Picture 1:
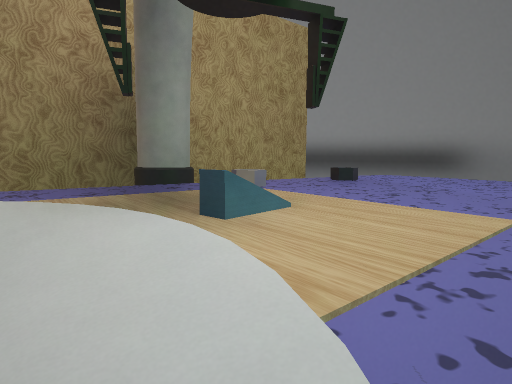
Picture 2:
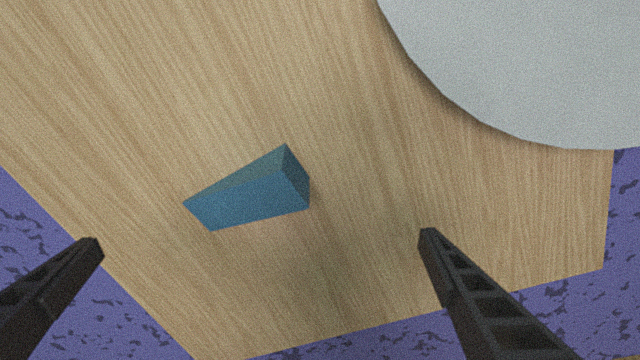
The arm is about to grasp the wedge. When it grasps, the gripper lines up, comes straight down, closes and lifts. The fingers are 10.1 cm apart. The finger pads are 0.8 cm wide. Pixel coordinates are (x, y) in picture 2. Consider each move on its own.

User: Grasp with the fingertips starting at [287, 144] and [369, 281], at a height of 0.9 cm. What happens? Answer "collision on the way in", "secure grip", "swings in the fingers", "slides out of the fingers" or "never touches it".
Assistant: slides out of the fingers

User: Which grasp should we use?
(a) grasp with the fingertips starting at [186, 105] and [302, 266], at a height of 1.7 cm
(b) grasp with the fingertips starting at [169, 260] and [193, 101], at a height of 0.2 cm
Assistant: (a)

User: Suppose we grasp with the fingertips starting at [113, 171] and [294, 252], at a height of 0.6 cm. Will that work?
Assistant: No

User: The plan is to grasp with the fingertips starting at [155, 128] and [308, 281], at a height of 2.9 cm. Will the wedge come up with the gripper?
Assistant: No

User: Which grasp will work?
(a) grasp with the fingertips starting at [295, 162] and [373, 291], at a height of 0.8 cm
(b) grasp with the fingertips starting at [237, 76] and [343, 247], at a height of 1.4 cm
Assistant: (b)

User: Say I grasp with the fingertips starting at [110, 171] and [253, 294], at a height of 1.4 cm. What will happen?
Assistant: The fingers miss it, and close on air.

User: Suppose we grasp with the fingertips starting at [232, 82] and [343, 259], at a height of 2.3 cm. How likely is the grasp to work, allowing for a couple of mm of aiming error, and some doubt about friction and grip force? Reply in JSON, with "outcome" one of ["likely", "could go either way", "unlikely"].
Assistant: {"outcome": "likely"}
